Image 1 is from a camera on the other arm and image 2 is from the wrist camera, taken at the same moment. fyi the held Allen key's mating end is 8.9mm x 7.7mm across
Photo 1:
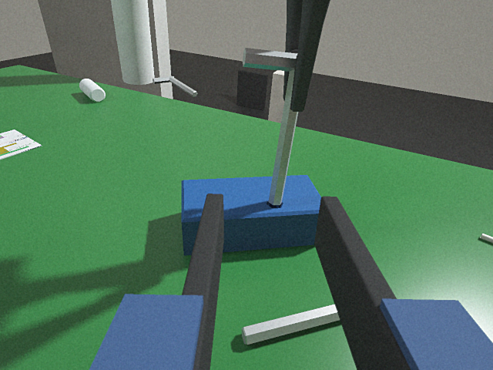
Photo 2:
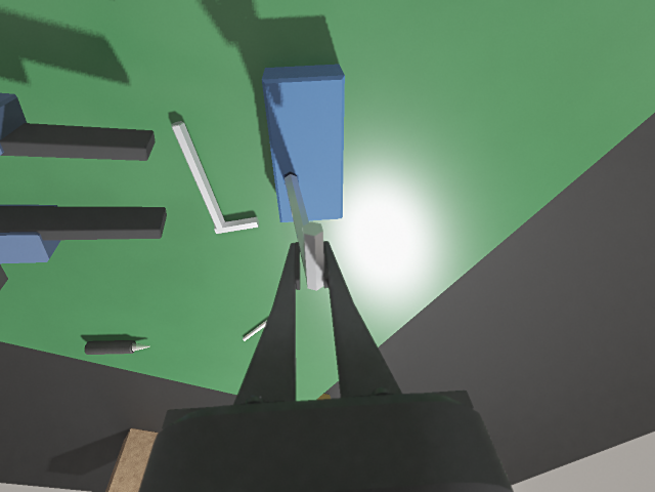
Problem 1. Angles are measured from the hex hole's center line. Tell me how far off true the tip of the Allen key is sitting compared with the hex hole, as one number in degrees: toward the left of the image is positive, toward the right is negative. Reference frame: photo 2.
8°
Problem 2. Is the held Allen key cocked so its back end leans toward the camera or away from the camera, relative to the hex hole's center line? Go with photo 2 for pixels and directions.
away
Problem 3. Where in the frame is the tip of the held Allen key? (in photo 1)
x=274, y=202
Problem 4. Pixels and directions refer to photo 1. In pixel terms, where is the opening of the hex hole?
x=274, y=203
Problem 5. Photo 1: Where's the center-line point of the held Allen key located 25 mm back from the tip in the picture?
x=281, y=166
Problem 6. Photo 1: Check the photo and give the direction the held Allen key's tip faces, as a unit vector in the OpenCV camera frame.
[-0.11, 0.90, 0.43]
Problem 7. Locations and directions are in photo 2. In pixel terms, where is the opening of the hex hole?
x=290, y=179
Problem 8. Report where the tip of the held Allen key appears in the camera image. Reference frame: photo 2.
x=290, y=179
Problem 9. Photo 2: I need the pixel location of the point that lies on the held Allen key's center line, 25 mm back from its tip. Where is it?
x=296, y=202
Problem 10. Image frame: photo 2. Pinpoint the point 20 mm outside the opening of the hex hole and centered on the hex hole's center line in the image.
x=290, y=195
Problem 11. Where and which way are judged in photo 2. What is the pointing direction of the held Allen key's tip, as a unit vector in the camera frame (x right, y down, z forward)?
[-0.19, -0.67, 0.71]
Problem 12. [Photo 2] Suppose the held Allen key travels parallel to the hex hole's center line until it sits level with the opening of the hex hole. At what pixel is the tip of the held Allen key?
x=290, y=179
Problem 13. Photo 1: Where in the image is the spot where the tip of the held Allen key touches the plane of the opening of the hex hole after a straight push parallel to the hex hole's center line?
x=274, y=203
